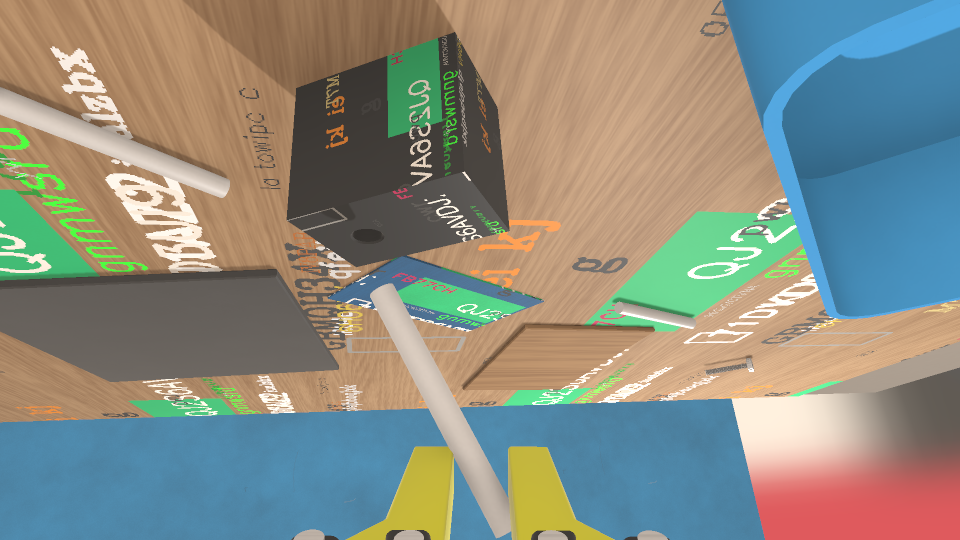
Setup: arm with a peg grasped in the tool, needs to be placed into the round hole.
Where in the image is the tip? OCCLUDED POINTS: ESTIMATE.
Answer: (381, 290)
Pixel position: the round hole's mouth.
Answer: (367, 236)
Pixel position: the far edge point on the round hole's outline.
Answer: (367, 243)
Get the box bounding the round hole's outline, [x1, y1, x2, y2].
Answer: [352, 229, 382, 243]
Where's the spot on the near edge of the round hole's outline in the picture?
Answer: (367, 229)
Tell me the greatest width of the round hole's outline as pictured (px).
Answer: 30
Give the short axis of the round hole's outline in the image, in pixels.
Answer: 14
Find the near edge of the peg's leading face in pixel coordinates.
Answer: (382, 285)
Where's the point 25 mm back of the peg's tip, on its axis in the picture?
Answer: (432, 387)
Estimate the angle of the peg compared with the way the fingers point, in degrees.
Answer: 67
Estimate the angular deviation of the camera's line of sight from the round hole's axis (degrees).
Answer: 63
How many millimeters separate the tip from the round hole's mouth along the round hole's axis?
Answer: 12 mm
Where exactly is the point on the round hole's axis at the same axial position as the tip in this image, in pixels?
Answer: (366, 285)
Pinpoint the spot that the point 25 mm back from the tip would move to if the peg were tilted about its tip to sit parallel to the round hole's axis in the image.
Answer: (381, 399)
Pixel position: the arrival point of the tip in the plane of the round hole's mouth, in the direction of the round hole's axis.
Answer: (381, 242)
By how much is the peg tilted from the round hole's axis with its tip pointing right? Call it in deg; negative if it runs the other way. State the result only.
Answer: -26
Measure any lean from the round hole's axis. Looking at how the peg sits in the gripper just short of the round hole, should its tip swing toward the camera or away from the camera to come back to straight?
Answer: Its tip should swing 2° away from the camera.
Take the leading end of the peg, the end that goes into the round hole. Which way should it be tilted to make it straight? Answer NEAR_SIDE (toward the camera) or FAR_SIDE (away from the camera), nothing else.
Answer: FAR_SIDE
